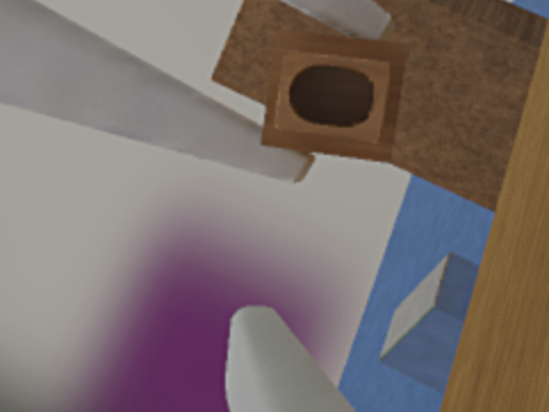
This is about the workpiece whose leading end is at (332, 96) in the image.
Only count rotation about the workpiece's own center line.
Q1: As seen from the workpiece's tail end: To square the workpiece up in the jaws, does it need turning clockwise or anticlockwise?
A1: anticlockwise

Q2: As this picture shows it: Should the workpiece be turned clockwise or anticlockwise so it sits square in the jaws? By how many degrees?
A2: clockwise, 22°

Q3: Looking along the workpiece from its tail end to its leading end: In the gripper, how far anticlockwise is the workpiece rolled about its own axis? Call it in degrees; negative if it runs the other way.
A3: -22

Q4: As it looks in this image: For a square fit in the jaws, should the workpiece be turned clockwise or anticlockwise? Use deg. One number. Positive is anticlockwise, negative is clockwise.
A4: -22

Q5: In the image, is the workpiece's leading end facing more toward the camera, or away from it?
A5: toward
